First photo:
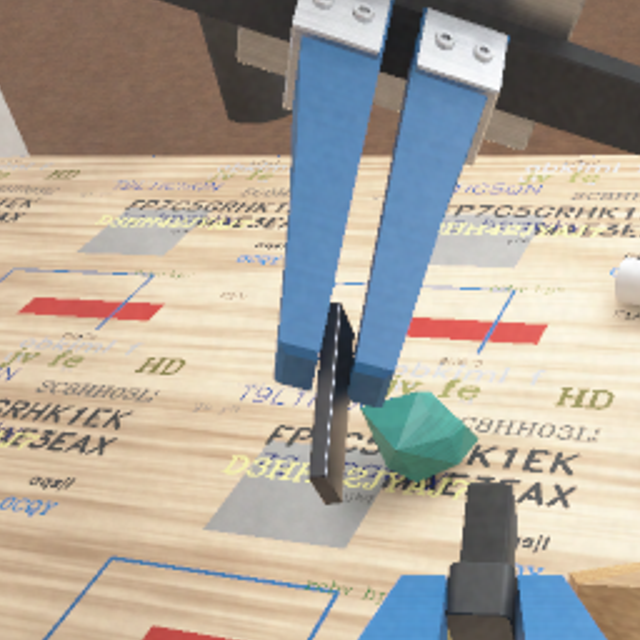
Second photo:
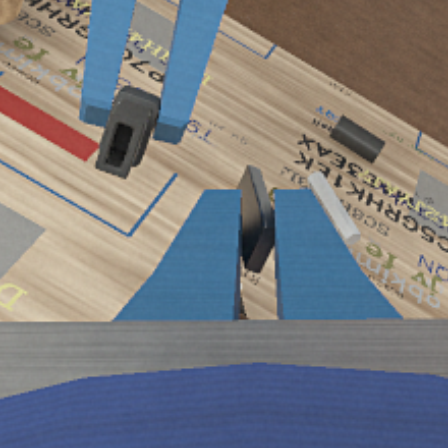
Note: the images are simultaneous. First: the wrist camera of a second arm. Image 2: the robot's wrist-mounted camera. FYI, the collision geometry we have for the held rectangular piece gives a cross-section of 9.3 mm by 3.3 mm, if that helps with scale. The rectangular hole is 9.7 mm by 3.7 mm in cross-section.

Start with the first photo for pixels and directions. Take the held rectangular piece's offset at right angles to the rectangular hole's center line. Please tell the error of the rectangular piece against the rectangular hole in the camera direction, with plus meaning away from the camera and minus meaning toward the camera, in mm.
+5 mm
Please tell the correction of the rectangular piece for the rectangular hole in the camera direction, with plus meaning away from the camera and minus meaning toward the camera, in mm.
-5 mm
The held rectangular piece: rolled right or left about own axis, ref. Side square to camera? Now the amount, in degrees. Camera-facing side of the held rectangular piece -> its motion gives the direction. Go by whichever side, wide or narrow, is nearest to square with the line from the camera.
20.1° left
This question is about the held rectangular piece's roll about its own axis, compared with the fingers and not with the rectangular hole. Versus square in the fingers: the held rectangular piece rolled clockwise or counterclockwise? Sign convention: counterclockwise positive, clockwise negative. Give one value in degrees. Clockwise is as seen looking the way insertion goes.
-25.5
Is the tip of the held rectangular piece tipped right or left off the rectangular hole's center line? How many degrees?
4.2° right
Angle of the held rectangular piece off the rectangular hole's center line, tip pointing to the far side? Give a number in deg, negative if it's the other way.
-1.1
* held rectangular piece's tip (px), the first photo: (325, 491)
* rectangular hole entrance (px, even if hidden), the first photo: (493, 502)
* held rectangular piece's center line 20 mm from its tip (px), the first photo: (333, 393)
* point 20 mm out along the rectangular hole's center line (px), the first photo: (502, 402)
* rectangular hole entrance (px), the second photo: (119, 146)
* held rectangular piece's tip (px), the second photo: (245, 184)
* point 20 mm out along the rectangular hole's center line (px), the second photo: (105, 172)
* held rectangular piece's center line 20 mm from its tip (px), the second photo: (253, 217)
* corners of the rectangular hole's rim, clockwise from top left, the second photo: (118, 123), (134, 128), (120, 169), (104, 163)
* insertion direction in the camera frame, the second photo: [-0.04, -0.34, 0.94]
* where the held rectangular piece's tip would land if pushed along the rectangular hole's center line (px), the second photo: (245, 184)
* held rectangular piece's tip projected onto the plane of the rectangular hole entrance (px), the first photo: (325, 492)
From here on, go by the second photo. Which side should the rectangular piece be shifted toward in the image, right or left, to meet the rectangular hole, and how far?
Left, 29 mm
